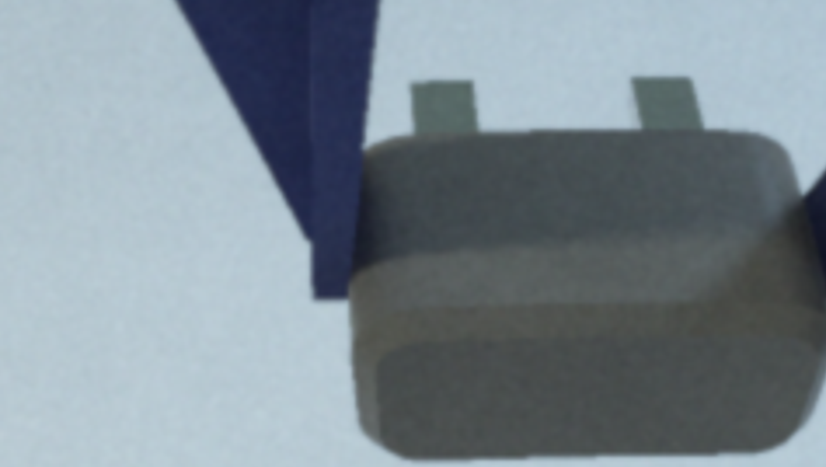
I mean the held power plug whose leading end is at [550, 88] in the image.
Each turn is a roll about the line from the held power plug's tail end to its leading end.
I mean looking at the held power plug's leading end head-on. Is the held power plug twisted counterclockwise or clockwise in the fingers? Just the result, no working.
Clockwise

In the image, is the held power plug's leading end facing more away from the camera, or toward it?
Away

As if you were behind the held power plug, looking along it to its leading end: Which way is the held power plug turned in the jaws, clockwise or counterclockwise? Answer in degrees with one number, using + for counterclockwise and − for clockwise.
6
